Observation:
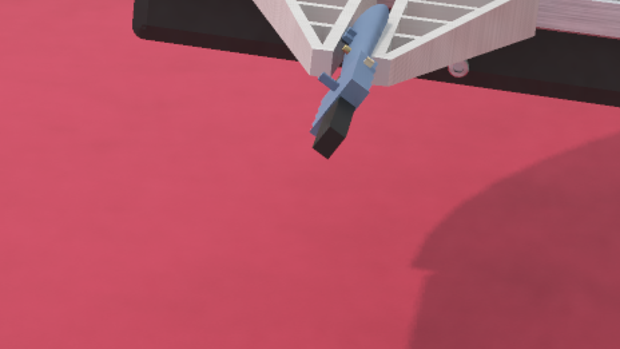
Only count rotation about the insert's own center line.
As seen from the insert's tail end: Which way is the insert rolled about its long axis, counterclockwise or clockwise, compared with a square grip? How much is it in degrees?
31° counterclockwise
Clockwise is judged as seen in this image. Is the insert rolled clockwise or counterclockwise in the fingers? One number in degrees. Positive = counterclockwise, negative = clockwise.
-31
